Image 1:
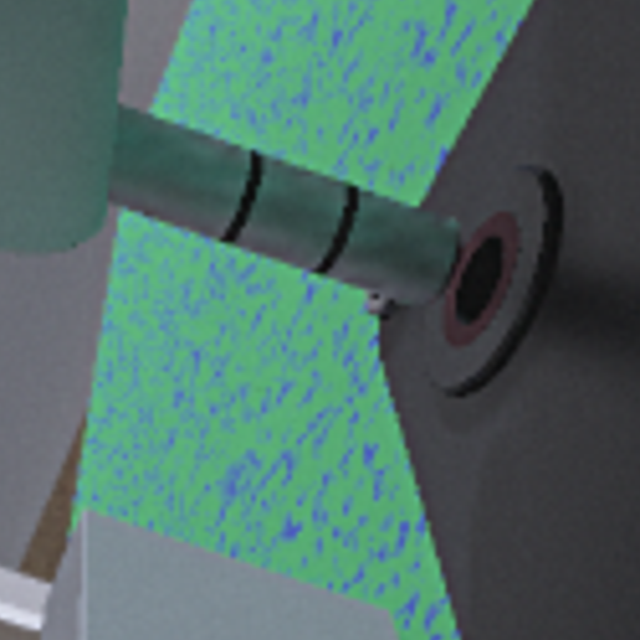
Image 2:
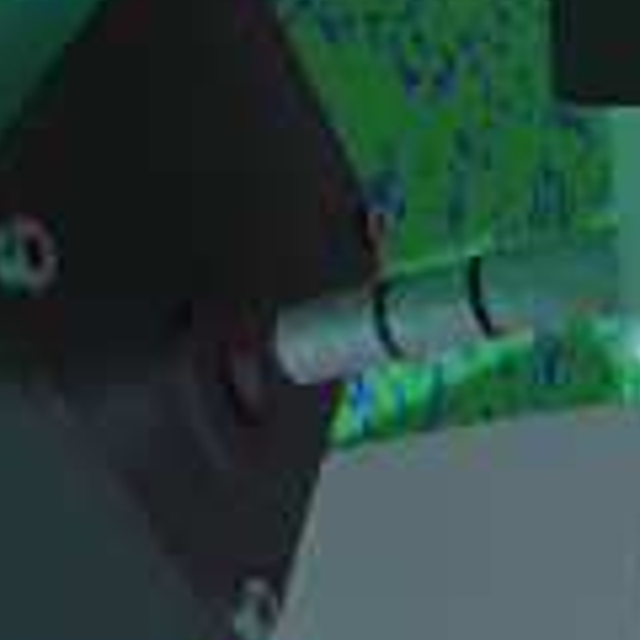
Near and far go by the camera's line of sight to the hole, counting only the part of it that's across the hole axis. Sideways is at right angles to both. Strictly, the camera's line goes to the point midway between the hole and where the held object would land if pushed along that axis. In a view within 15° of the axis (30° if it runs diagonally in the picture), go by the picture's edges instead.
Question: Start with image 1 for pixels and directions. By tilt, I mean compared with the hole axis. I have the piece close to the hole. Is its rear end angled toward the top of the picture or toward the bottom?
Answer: Top
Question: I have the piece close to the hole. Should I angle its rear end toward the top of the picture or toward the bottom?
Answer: Bottom
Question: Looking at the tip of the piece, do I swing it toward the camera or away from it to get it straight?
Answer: Away
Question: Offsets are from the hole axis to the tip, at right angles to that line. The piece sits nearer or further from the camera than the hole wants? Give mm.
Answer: Nearer, 2 mm.
